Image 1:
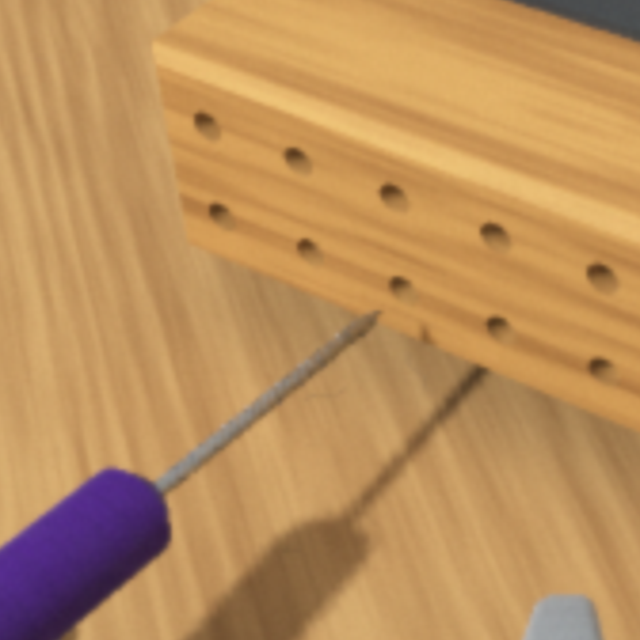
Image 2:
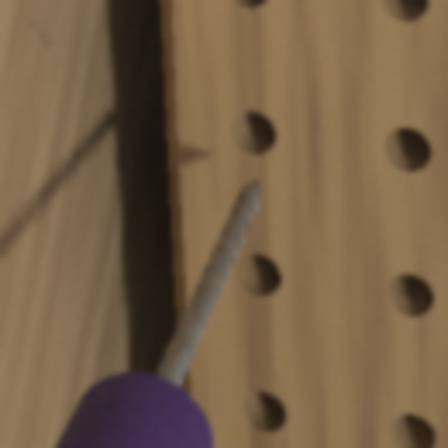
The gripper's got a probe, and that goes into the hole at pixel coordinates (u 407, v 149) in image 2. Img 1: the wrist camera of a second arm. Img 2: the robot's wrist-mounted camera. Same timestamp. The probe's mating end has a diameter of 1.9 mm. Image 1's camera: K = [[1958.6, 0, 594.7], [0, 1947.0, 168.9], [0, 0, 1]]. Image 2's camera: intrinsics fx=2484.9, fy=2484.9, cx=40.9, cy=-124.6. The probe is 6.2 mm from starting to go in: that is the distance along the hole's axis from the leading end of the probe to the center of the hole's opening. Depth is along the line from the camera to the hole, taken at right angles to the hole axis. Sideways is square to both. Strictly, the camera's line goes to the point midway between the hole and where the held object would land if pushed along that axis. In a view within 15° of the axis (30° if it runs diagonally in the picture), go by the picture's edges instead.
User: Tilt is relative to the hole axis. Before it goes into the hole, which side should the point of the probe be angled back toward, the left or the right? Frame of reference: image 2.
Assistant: It should be angled back toward the right.
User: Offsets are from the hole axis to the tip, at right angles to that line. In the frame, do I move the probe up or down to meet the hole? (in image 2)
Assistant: up
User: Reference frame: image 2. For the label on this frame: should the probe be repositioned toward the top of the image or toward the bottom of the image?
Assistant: Top
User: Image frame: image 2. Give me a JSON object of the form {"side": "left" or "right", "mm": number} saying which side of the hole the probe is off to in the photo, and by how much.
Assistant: {"side": "left", "mm": 11.4}
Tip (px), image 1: (381, 310)
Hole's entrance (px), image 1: (394, 199)
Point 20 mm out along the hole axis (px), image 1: (283, 299)
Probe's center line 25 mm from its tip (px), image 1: (240, 423)
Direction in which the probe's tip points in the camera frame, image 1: [0.51, -0.43, 0.75]
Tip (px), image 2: (257, 180)
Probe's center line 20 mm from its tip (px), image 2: (207, 291)
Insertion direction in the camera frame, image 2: [0.39, -0.30, 0.87]
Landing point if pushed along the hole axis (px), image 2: (279, 151)
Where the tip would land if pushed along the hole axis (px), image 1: (412, 280)
